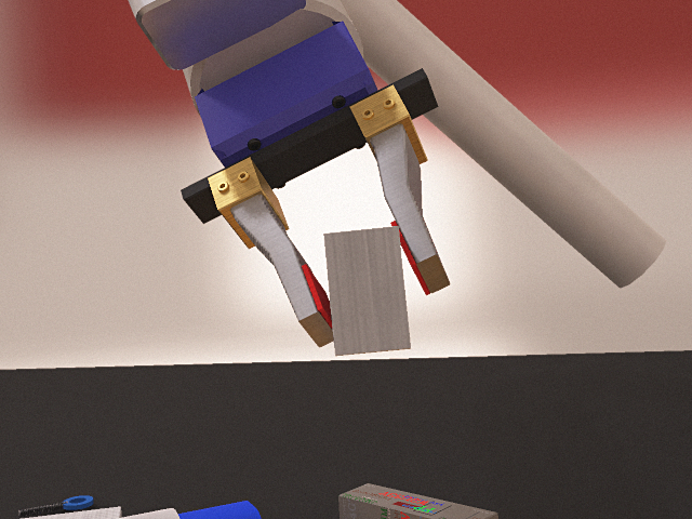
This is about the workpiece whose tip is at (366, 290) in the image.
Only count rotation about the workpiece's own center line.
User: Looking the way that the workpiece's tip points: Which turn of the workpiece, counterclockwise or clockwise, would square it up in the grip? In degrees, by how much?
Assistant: 20 degrees clockwise
